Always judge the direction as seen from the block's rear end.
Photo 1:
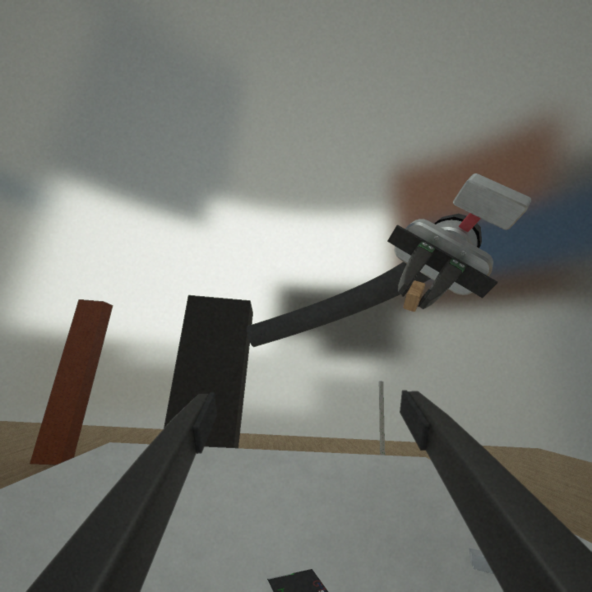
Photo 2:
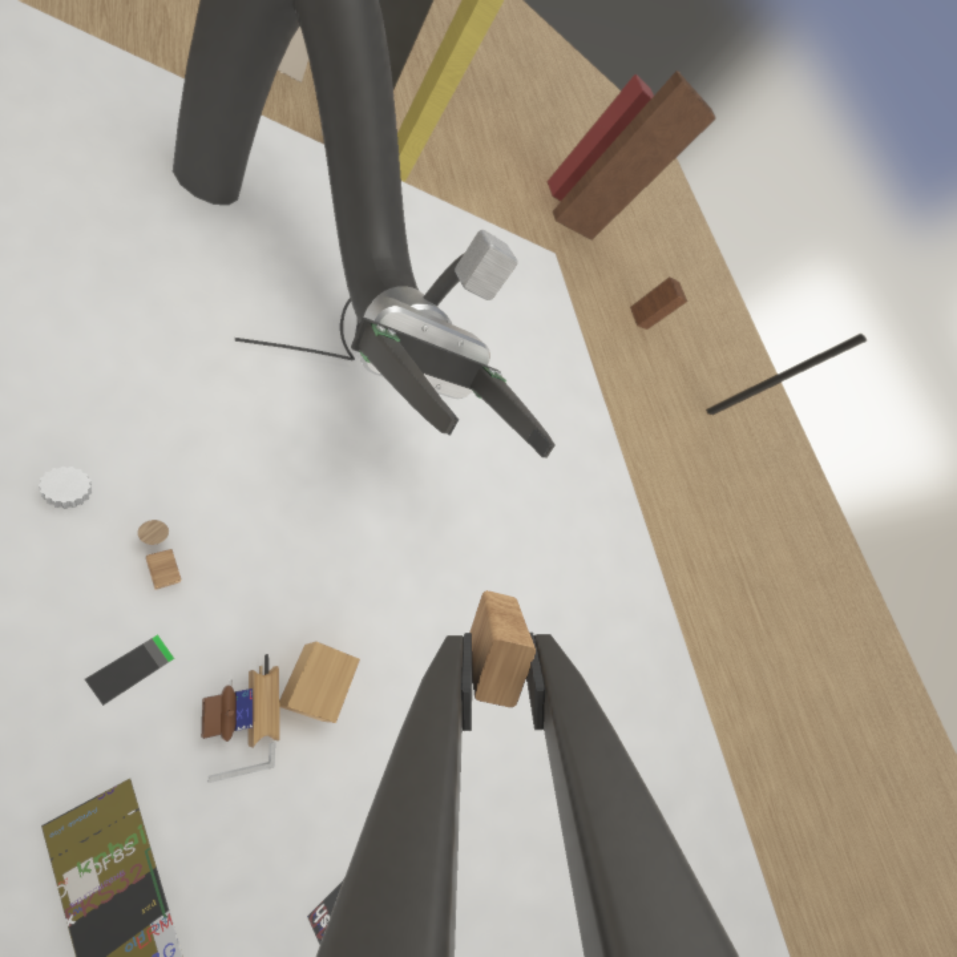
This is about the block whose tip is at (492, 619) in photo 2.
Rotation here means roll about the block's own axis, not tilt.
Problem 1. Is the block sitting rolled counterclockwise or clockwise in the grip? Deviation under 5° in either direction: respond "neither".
clockwise
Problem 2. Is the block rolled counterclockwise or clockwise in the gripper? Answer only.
clockwise
